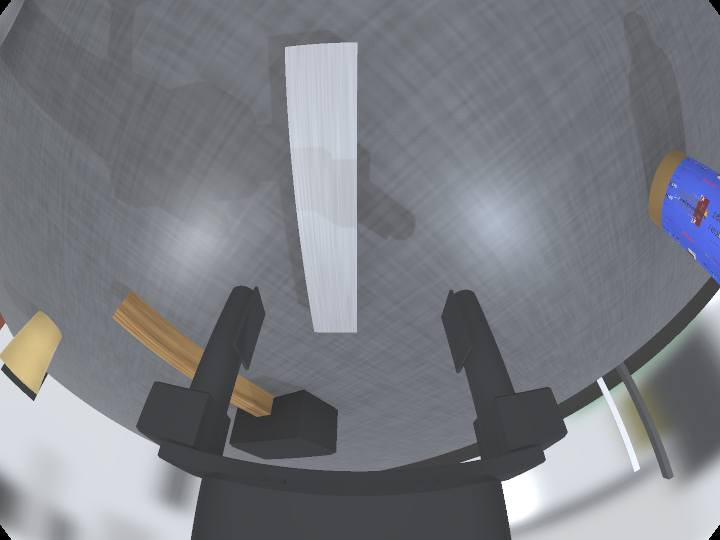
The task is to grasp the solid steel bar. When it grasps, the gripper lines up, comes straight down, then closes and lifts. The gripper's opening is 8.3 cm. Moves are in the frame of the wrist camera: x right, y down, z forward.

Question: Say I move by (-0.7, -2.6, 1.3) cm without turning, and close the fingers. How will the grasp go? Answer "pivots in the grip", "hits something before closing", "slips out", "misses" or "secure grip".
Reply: secure grip
